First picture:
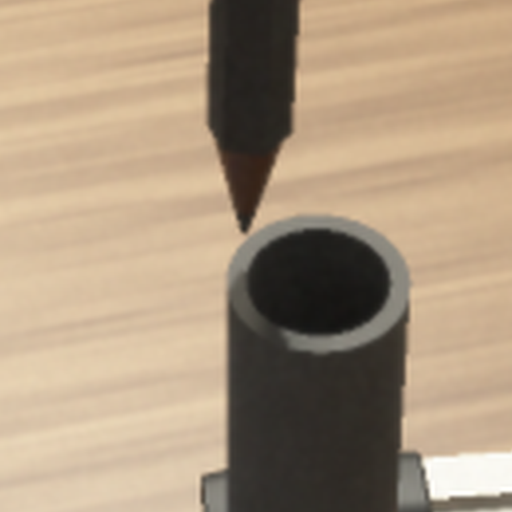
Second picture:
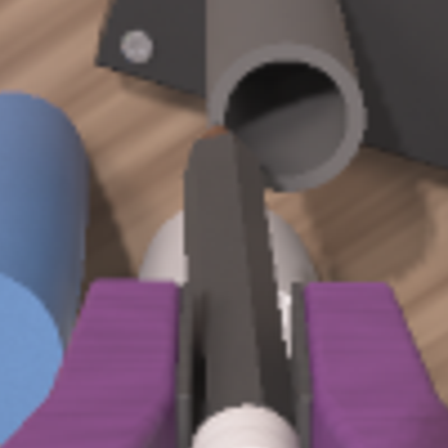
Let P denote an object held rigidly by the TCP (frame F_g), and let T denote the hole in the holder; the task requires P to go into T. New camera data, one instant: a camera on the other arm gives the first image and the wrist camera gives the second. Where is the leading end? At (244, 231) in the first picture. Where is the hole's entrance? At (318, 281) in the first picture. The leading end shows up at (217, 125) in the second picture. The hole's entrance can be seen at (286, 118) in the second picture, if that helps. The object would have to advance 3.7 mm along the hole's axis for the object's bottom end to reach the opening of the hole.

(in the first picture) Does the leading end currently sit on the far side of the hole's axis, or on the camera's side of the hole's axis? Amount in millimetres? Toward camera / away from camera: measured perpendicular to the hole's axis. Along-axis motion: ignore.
3.2 mm to the far side
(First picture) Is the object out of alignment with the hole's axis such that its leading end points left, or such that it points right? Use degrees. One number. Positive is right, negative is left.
-1.6
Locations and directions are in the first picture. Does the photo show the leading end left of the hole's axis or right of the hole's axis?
left
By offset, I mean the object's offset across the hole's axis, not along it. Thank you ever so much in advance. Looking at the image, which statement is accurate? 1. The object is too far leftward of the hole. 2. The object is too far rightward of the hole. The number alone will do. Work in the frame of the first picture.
1
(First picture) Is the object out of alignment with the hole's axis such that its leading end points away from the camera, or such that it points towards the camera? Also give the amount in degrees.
1.3 deg towards
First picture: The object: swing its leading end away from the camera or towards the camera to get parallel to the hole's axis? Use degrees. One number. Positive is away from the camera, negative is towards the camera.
1.3
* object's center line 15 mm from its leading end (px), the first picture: (249, 121)
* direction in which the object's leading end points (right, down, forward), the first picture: [-0.03, 0.77, 0.64]
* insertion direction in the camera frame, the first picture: [0.00, 0.76, 0.65]
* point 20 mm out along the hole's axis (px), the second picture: (294, 183)
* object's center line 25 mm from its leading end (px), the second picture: (224, 204)
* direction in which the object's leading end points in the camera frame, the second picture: [-0.02, -0.19, 0.98]
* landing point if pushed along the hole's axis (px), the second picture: (216, 114)
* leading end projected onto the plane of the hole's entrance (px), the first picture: (244, 256)
